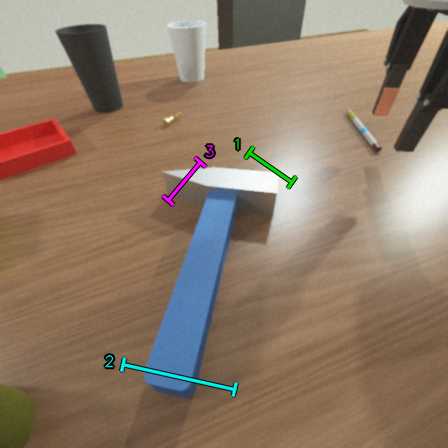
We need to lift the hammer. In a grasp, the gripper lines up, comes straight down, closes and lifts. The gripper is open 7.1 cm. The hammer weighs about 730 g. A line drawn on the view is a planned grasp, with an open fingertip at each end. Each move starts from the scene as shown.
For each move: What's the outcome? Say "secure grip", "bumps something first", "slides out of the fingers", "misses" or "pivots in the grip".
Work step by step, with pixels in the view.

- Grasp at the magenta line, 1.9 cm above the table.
Open fingertips: (168, 200) and (200, 162)
Way in: clear.
The fingers overlap it by 1.2 cm from their tips.
Width at the pads: 1.7 cm
Once gripped, the pads press on it about 15° from head-on.
Weight: about 730 g
Center of mass: (227, 195), 5.0 cm horizontally from the middle of where it's gripped
That's more twist than the pads can resist.
Answer: pivots in the grip

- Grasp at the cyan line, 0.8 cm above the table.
Open fingertips: (123, 364) and (234, 389)
Way in: clear.
The fingers overlap it by 1.5 cm from their tips.
Width at the pads: 2.6 cm
Once gripped, the pads press on it head-on.
Weight: about 730 g
Center of mass: (227, 195), 16.3 cm horizontally from the middle of where it's gripped
That's more twist than the pads can resist.
Answer: pivots in the grip
